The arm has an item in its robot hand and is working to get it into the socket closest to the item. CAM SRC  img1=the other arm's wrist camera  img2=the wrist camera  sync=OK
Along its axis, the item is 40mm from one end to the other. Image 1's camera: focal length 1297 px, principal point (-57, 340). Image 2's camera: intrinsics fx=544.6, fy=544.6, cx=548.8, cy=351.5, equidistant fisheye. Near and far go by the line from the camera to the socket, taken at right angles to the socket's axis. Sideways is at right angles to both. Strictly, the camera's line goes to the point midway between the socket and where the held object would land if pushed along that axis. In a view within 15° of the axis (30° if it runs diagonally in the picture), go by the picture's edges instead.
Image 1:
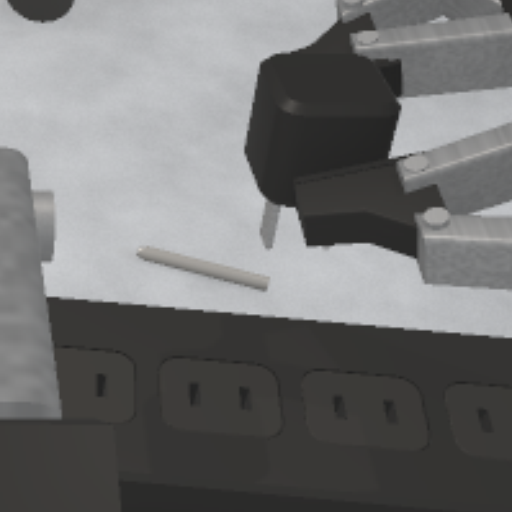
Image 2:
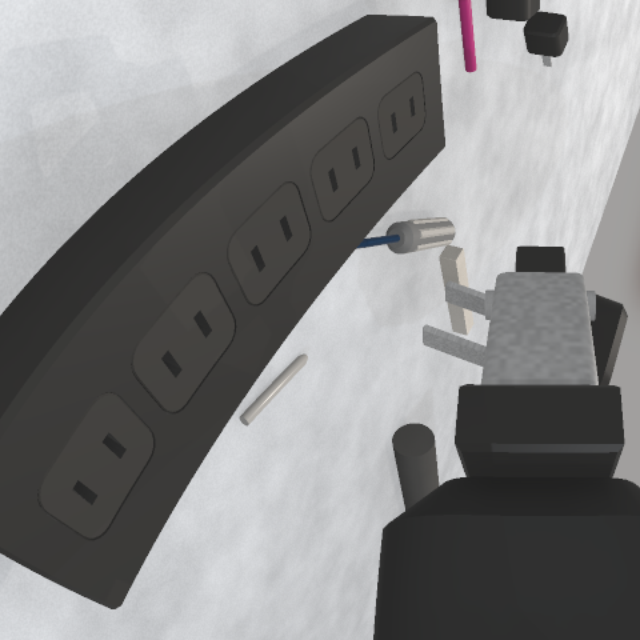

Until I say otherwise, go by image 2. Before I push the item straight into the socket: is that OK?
Not yet. Swing the item's back end 4° up in the image and 9° towards the camera, pivoting on its tip. Twist it 5° clockwise, as seen from its back end. Shift the item 5.8 mm up in the image and 2.1 mm away from the camera. Then guide it straight in.

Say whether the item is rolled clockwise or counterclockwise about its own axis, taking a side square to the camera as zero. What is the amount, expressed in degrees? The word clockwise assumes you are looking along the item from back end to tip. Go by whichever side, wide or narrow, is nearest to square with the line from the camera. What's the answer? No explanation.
Clockwise, 32°
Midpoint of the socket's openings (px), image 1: (220, 396)
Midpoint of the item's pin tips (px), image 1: (294, 242)
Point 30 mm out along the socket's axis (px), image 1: (246, 314)
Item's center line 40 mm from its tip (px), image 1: (330, 77)
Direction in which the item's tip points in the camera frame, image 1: [-0.02, 0.79, 0.61]
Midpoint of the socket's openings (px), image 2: (272, 243)
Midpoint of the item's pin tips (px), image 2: (434, 311)
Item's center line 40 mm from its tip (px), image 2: (604, 373)
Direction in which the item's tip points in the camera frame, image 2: [-0.94, -0.34, 0.00]
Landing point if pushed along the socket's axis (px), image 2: (261, 263)
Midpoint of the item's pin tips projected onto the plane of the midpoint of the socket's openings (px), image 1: (243, 392)
